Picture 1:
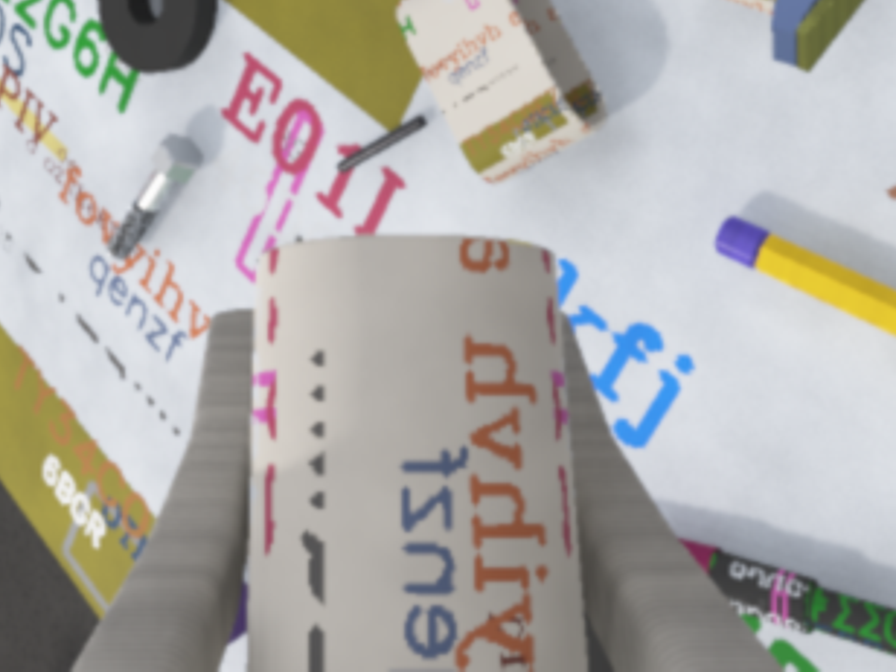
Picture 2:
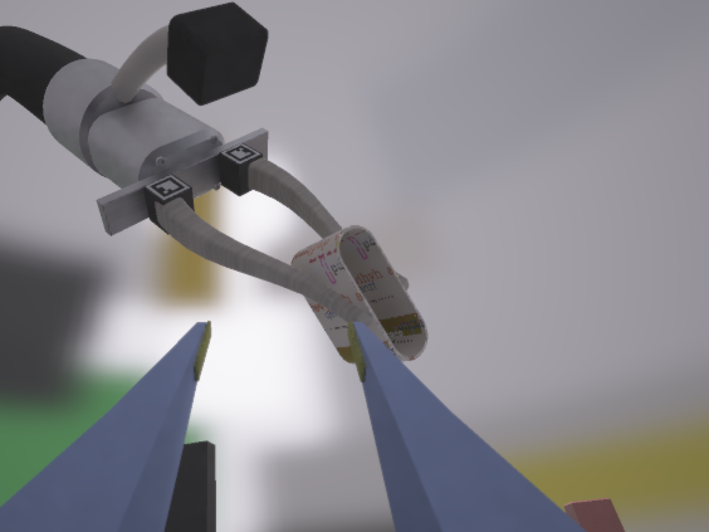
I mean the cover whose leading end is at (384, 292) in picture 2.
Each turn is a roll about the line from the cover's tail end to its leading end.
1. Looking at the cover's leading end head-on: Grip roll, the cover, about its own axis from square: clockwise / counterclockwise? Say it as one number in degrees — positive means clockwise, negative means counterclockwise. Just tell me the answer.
0
